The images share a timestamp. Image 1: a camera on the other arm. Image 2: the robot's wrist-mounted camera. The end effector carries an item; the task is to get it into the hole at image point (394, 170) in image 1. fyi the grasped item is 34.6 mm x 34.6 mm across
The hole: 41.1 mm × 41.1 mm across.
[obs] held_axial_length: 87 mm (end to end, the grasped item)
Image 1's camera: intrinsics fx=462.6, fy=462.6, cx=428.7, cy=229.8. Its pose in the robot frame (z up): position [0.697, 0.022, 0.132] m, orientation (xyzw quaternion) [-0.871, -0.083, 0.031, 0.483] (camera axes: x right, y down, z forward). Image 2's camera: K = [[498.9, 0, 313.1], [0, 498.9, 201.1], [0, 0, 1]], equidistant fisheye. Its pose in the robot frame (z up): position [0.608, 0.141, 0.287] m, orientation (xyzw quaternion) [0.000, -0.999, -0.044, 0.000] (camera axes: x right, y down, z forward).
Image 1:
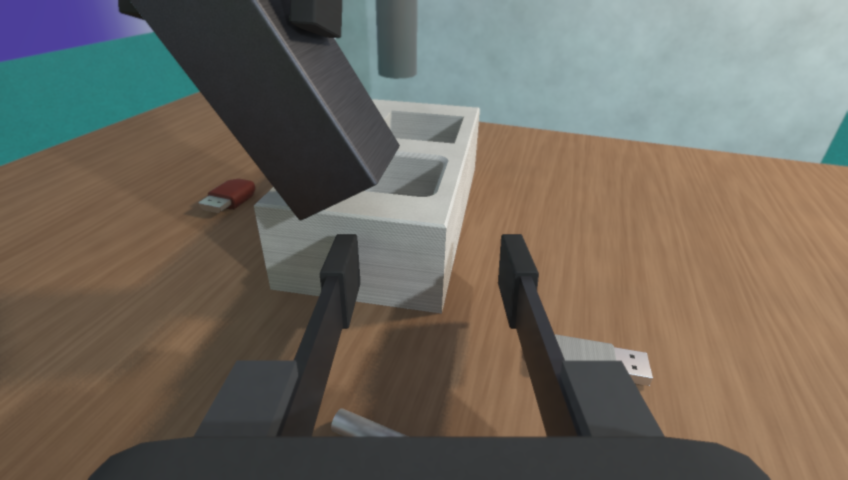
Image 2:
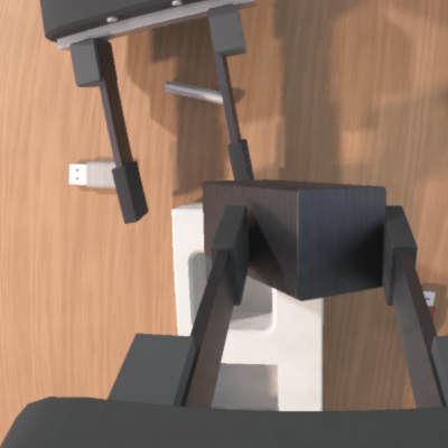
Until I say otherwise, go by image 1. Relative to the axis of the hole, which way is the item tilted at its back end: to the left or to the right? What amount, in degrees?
left, 30°
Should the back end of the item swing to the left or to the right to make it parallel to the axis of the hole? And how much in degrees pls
right, 30°
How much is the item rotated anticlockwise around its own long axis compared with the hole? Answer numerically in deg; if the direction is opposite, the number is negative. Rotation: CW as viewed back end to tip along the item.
0
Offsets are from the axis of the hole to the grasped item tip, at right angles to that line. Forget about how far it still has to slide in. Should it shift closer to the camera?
No
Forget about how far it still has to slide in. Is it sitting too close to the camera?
Yes
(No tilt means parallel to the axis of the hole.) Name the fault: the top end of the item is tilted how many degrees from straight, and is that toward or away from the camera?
9 degrees away from the camera
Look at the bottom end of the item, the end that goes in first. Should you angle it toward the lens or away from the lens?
away
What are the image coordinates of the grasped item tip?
(352, 182)
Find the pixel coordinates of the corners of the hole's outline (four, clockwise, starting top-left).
(364, 149), (445, 157), (431, 196), (335, 185)
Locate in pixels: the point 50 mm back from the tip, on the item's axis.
(266, 56)
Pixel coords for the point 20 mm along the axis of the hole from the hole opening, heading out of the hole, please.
(393, 128)
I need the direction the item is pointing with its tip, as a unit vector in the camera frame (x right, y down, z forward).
[0.50, 0.78, 0.39]
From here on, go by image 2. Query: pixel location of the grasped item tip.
(237, 217)
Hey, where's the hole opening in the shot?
(231, 293)
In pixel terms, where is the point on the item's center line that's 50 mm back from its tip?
(288, 229)
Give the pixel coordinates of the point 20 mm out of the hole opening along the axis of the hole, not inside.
(225, 304)
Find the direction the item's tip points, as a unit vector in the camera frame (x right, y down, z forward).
[-0.52, -0.06, 0.85]
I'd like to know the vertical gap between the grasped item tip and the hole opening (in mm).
13 mm
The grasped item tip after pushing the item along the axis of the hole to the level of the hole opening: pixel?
(241, 213)
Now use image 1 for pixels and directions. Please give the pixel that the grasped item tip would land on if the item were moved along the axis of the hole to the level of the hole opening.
(354, 212)
